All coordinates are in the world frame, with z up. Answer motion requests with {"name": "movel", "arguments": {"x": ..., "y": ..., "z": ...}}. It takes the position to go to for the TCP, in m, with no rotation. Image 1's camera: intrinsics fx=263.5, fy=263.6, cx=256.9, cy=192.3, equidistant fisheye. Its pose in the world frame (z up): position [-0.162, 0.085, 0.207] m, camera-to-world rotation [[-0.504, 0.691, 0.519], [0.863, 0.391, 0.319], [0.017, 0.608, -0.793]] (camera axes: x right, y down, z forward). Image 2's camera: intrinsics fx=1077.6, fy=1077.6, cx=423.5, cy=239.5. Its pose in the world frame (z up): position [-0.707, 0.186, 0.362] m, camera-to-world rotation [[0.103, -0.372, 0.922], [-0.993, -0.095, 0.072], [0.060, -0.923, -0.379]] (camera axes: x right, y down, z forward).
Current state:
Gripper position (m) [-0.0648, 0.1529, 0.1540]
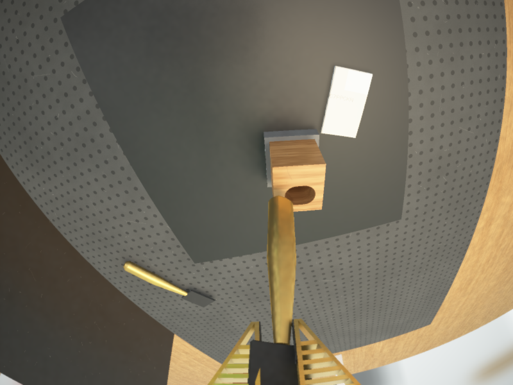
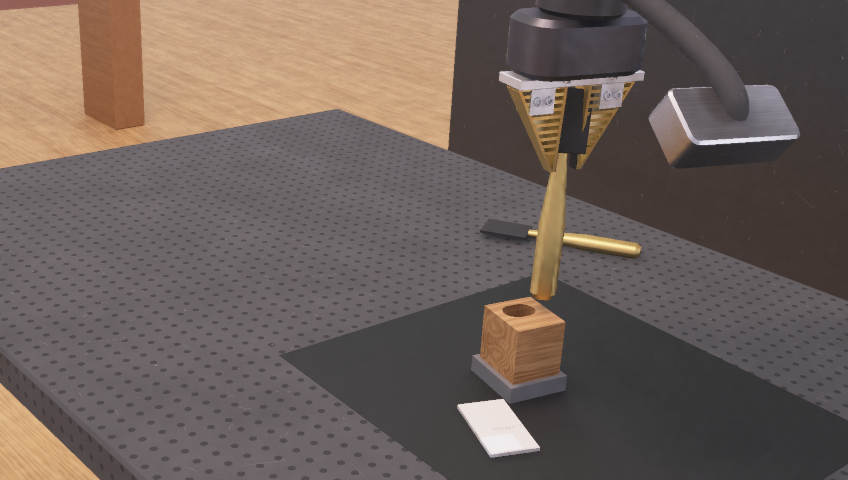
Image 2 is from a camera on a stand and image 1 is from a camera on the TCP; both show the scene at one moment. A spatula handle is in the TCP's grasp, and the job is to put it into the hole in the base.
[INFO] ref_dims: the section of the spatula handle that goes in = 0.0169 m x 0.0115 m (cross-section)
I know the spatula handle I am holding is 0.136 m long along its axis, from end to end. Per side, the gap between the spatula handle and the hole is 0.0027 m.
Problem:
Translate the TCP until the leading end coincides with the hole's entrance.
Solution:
{"name": "movel", "arguments": {"x": -0.0701, "y": 0.1670, "z": 0.1462}}

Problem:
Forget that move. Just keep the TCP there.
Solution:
{"name": "movel", "arguments": {"x": -0.0648, "y": 0.1529, "z": 0.1540}}
